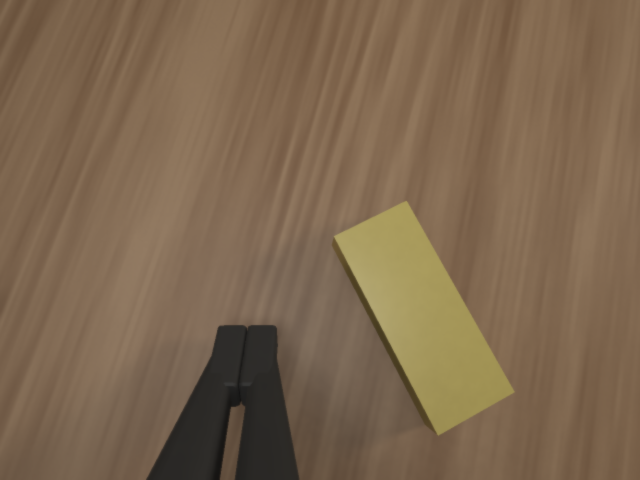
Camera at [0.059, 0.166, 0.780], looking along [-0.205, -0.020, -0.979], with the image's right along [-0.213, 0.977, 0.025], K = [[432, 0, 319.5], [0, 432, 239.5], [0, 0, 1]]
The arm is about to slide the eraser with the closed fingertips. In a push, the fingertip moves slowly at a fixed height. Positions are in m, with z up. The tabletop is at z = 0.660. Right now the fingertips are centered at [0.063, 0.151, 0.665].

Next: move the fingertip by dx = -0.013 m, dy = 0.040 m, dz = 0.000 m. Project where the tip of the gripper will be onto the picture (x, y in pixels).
[407, 318]

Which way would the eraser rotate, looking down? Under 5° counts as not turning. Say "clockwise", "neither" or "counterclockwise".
neither

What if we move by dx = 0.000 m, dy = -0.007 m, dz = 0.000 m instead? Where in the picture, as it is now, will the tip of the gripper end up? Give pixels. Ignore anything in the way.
[221, 329]

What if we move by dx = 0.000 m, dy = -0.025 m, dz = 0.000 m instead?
[154, 314]
